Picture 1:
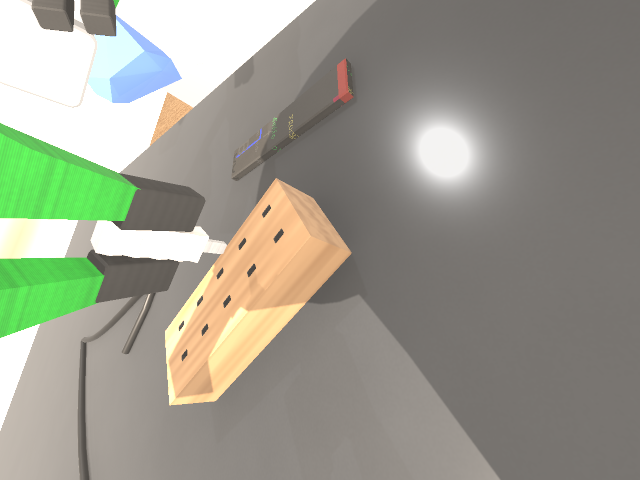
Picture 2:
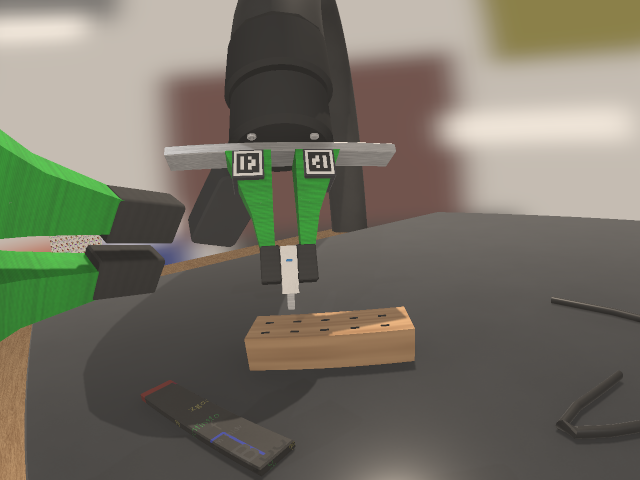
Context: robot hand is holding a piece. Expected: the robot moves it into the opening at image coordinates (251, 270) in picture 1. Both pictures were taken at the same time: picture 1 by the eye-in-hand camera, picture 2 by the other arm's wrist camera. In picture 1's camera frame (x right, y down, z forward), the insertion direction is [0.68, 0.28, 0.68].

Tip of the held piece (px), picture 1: (224, 248)
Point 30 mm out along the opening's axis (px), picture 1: (150, 244)
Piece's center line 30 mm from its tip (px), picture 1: (110, 232)
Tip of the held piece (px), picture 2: (291, 309)
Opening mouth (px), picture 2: (297, 321)
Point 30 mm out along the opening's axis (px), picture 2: (291, 267)
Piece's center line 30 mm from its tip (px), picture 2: (288, 250)
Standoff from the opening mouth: 9.2 mm
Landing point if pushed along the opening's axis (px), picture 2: (293, 325)
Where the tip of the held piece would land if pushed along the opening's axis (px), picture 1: (249, 255)

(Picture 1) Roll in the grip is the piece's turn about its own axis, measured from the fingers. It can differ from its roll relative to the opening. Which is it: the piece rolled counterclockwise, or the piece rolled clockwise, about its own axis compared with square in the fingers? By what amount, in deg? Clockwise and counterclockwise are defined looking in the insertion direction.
Hard to tell from this view: probably between 29 degrees clockwise and 8 degrees counterclockwise. I'd look again from closer, or from another side.

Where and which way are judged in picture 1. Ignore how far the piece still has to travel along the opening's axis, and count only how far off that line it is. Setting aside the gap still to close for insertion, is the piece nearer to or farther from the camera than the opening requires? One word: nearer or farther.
farther

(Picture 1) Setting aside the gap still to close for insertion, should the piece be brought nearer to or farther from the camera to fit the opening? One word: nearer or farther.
nearer

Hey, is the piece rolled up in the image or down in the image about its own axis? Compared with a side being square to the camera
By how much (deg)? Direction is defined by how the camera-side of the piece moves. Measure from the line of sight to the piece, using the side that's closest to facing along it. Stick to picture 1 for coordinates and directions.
Can't tell exactly from this view: somewhere between 21 degrees down and 58 degrees down. I'd look again from closer, or from another side.

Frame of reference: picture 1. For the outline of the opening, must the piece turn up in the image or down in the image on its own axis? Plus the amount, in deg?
Unclear from this view: somewhere between 20 degrees up and 18 degrees down. I'd look again from closer, or from another side.

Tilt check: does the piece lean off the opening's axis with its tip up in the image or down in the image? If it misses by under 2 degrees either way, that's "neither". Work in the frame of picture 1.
Up

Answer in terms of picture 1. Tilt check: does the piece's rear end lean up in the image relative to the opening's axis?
No

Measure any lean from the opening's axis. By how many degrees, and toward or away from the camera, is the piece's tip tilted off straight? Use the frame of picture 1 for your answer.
9 degrees, away from the camera.

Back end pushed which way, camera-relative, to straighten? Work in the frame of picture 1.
Away from the camera.

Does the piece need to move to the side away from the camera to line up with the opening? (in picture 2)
Yes
